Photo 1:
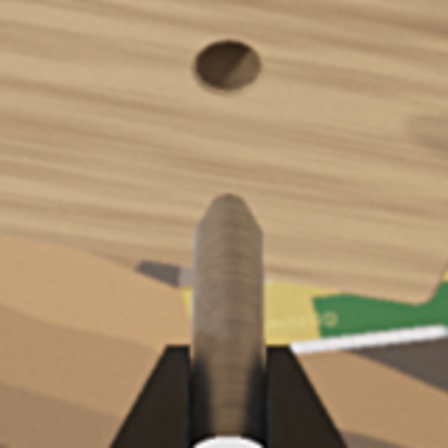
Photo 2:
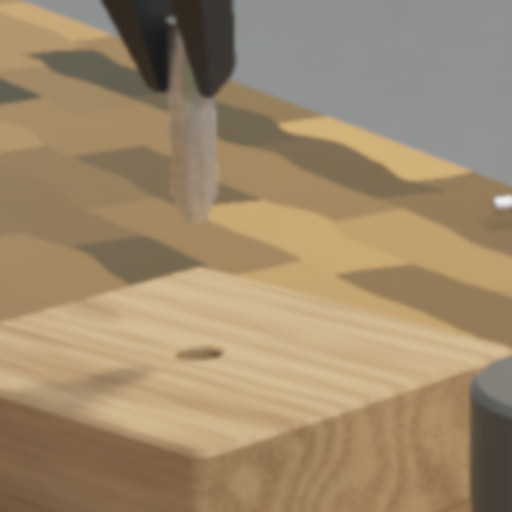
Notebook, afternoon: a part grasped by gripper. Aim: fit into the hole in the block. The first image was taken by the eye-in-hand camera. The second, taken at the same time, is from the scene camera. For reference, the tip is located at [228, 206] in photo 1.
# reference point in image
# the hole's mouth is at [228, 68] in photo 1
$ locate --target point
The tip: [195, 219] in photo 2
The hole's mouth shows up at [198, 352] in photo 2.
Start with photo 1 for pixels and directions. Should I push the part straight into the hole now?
Yes. It's lined up and straight, so slide it straight in.
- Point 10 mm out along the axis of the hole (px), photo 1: [228, 122]
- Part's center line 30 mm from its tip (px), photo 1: [228, 418]
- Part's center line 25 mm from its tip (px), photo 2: [191, 77]
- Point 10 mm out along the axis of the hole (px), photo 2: [196, 297]
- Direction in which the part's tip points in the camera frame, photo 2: [0.03, 0.97, 0.24]
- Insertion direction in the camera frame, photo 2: [0.03, 0.97, 0.23]
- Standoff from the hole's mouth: 23.9 mm
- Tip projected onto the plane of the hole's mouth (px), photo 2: [198, 352]
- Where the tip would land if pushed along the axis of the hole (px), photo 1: [228, 69]
